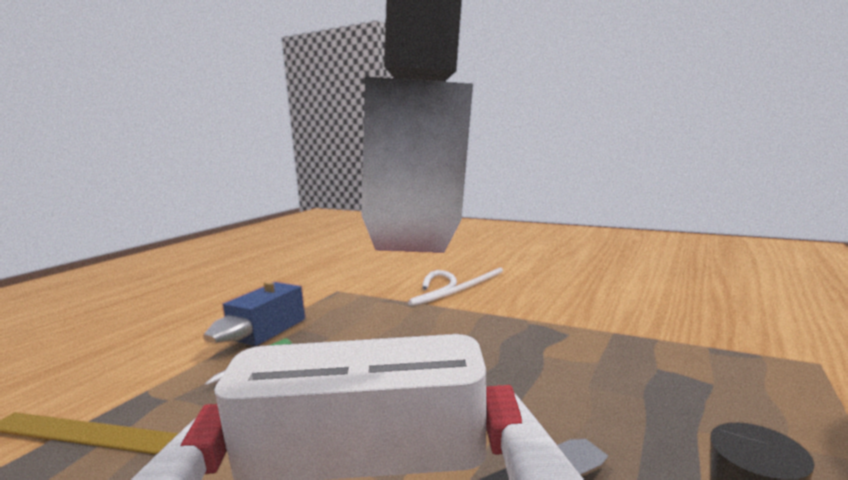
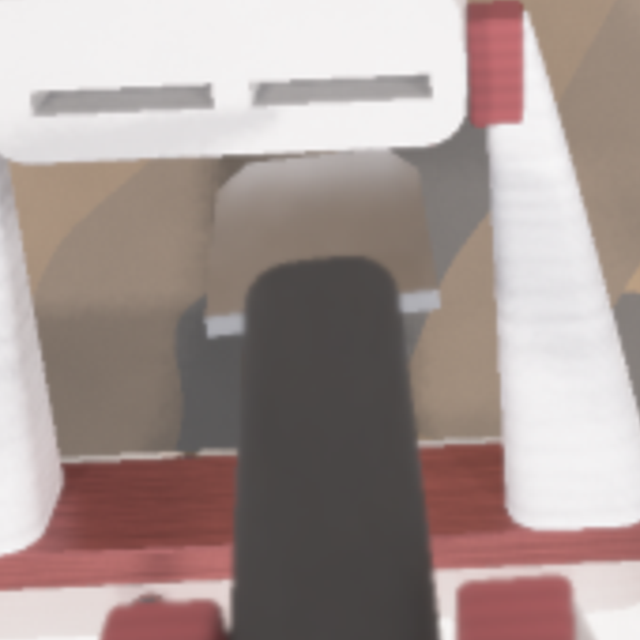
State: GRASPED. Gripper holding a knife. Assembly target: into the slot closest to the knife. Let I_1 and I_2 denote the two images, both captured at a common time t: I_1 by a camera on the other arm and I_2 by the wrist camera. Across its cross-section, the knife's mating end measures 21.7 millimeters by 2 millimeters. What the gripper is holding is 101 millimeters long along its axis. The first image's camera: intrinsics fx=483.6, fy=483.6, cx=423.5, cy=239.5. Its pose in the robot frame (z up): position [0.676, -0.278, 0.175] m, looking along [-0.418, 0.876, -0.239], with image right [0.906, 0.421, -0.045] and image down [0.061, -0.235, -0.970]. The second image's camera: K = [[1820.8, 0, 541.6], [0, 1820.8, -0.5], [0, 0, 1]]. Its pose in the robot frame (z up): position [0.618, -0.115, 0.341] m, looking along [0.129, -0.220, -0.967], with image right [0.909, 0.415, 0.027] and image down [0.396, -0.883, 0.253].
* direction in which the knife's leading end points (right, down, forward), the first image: [-0.06, 0.95, 0.30]
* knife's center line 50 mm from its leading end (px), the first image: [423, 5]
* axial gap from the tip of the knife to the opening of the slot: 27.8 mm
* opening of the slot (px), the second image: [340, 90]
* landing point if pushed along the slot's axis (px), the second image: [338, 72]
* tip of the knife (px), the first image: [409, 251]
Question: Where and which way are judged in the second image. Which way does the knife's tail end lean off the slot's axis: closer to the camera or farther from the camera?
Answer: closer
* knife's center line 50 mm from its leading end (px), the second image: [326, 388]
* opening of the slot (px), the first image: [417, 366]
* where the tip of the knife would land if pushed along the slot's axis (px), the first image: [416, 360]
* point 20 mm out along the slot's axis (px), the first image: [412, 287]
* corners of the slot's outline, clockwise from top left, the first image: [368, 365], [465, 359], [467, 367], [367, 373]
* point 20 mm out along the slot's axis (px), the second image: [326, 152]
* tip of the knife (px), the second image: [317, 159]
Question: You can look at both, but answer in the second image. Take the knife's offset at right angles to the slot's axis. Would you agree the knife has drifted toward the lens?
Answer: Yes
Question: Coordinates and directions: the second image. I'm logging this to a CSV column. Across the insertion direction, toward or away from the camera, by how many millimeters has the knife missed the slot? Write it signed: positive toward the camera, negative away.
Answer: 2.3
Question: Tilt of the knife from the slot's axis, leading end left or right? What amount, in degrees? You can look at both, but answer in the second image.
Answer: left, 6°
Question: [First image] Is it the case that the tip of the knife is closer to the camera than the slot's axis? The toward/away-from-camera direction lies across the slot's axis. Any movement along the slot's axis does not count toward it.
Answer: no
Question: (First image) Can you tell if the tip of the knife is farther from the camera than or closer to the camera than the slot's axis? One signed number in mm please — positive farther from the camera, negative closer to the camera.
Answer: 2.5
